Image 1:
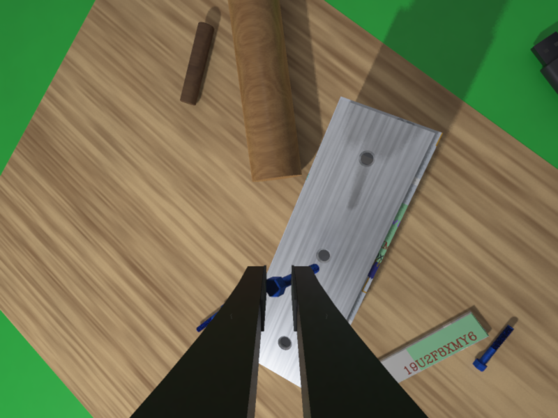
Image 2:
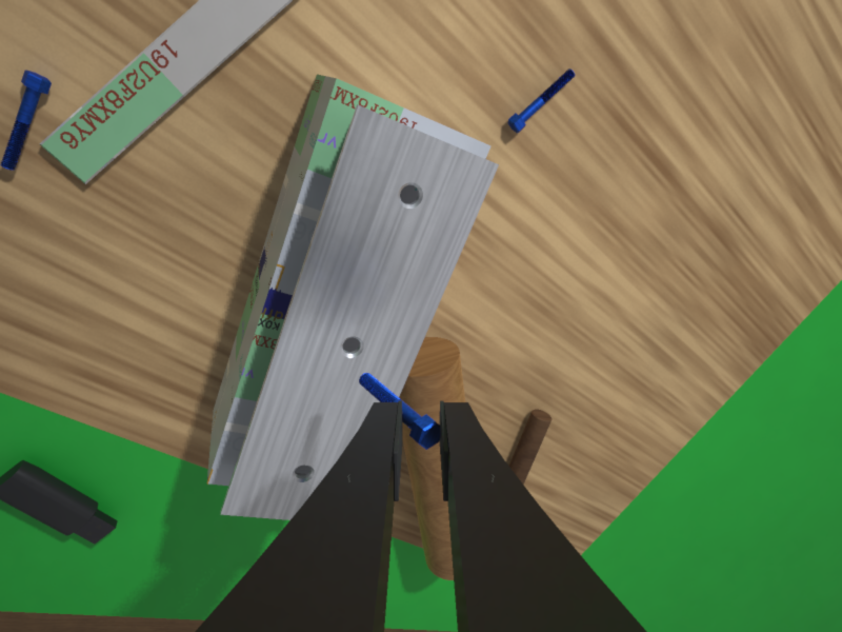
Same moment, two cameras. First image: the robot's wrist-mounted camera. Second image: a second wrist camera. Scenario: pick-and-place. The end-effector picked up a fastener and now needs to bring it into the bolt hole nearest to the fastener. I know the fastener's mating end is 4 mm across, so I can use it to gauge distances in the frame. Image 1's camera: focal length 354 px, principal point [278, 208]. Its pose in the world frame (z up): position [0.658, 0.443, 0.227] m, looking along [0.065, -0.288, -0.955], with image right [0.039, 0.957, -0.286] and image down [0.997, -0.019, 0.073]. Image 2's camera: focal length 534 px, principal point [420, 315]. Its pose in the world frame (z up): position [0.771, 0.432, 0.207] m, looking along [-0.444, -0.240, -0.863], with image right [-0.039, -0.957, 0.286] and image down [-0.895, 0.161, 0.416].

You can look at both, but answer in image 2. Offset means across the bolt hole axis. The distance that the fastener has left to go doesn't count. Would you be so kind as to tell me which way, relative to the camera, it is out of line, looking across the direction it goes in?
Toward the camera
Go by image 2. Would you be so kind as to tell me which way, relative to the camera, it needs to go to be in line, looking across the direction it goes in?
Away from the camera
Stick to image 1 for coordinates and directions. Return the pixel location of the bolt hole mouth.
[323, 255]
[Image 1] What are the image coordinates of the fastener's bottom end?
[315, 268]
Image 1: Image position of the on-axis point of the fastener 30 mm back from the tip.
[273, 287]
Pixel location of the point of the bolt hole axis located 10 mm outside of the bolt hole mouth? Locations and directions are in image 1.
[319, 260]
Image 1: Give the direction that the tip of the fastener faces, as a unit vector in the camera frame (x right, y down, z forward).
[0.57, -0.09, 0.82]
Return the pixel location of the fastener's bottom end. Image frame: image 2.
[365, 378]
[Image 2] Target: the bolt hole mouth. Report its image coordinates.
[352, 347]
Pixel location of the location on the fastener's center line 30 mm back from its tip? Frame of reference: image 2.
[429, 434]
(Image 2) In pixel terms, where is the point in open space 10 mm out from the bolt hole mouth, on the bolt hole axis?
[358, 363]
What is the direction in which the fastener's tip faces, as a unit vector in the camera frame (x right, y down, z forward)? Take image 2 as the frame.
[-0.57, -0.33, 0.75]
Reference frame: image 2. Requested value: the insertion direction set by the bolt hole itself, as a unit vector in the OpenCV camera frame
[-0.29, -0.42, 0.86]
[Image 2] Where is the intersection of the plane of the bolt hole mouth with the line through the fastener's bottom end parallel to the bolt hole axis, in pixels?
[351, 344]
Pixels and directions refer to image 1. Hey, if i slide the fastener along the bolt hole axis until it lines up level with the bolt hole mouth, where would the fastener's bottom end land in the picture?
[323, 258]
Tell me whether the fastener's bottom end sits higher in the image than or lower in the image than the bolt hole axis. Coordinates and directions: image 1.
Lower
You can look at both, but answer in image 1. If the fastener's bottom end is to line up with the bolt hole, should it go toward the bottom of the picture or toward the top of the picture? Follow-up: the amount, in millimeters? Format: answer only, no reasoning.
Up, 1.1 mm
